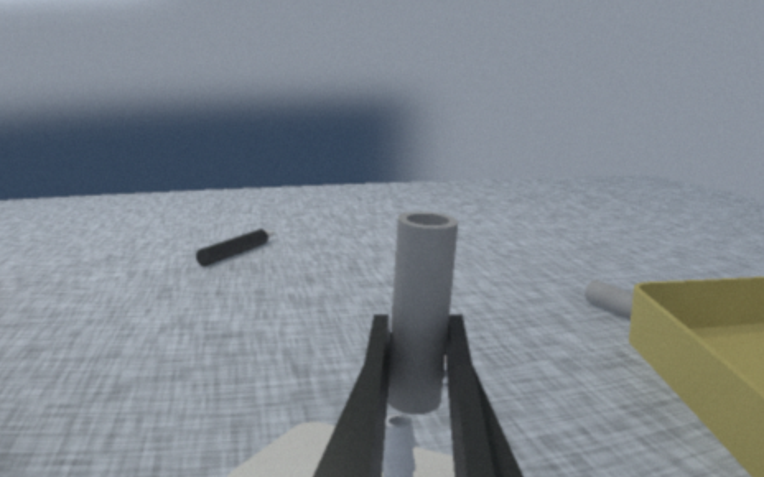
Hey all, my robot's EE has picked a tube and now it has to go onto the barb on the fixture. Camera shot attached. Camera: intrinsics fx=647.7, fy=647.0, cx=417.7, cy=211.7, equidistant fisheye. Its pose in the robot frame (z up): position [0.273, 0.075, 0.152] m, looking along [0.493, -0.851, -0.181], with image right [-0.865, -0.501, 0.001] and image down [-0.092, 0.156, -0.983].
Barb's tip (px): [397, 420]
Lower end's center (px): [413, 400]
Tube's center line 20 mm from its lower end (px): [419, 324]
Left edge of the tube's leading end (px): [386, 399]
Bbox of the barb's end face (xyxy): [383, 414, 411, 427]
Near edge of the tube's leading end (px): [414, 415]
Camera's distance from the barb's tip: 15.6 cm
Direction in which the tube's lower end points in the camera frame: [-0.07, 0.96, 0.26]
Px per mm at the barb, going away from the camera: 2.0
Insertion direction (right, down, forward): [0.00, 0.98, 0.18]
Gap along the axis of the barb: 5.2 mm
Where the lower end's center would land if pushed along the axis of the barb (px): [413, 420]
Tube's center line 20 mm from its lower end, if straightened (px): [413, 321]
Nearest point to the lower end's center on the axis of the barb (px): [397, 401]
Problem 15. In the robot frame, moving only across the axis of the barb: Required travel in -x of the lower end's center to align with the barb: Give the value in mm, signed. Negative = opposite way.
-3.2
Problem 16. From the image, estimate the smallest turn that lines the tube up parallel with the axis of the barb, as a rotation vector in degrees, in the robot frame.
[2, 6, 0]
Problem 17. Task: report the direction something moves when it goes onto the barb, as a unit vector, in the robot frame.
[0.00, 0.00, -1.00]
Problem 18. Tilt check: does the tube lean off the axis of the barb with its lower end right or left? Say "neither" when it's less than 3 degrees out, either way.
Left
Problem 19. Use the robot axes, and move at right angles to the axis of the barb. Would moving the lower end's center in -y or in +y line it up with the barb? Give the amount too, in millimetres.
2.2 mm +y
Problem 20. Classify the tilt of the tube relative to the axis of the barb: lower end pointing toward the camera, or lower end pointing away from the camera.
Away
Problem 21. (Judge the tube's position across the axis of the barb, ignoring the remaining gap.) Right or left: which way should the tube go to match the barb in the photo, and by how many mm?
Left, 3.9 mm
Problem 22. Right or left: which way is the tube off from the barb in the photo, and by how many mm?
Right, 3.9 mm
